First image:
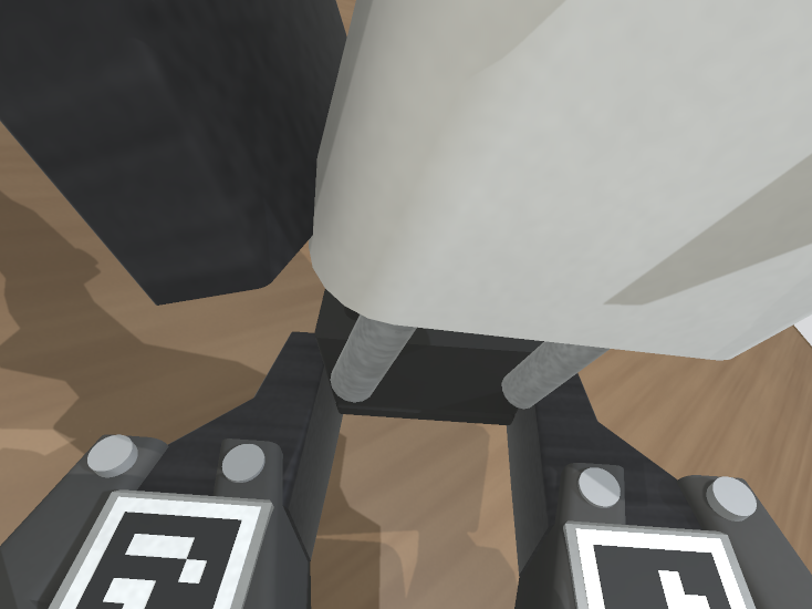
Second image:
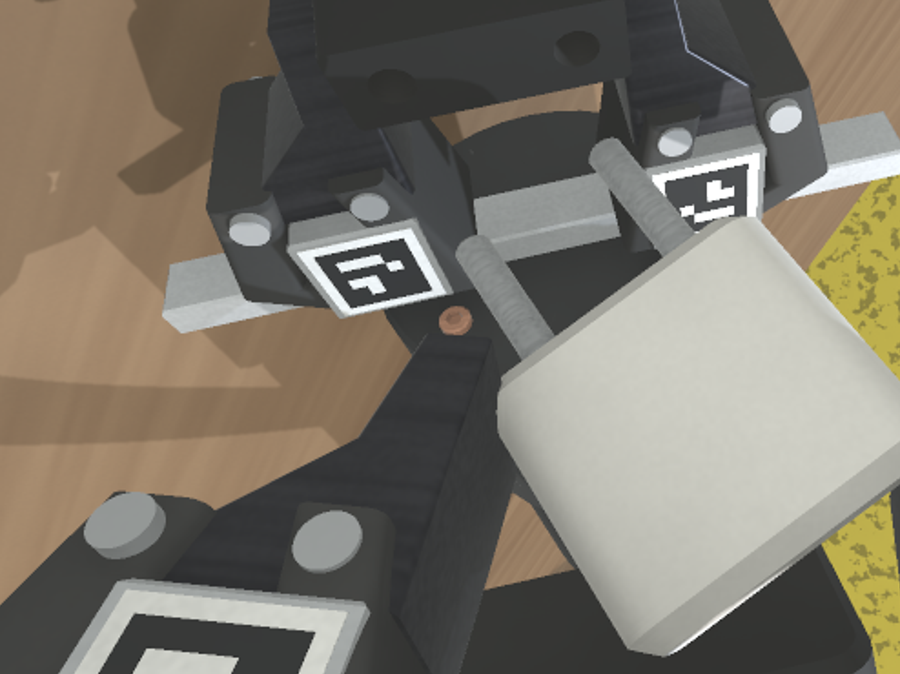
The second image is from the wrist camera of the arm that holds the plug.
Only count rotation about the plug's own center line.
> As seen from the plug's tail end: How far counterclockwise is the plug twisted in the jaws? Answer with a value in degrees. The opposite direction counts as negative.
13
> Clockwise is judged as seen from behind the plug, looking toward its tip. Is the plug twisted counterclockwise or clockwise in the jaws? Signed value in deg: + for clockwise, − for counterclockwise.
-13
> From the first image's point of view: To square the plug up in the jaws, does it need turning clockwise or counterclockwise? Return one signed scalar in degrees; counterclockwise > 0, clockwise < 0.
-13
